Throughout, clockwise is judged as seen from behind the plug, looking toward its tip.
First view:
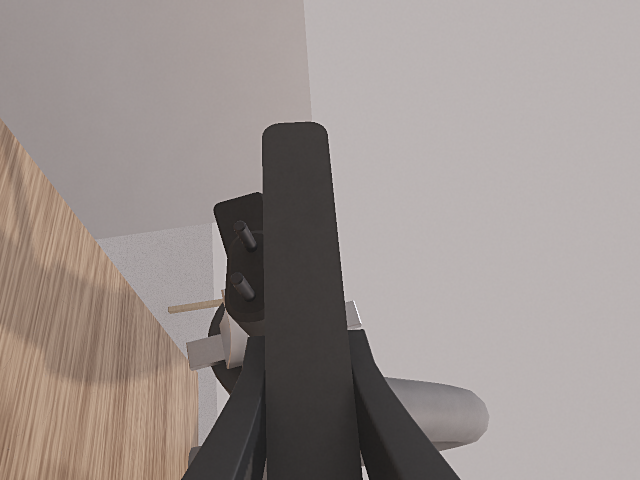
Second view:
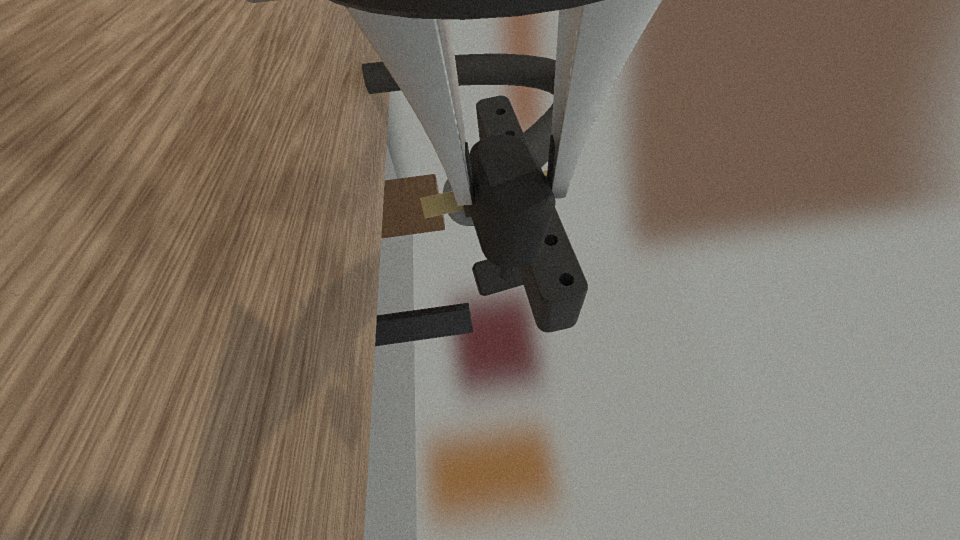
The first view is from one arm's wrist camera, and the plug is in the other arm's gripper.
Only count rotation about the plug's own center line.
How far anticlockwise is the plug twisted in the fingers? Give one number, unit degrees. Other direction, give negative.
14

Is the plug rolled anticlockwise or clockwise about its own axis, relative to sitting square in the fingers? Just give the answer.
Anticlockwise

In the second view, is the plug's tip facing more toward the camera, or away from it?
Away
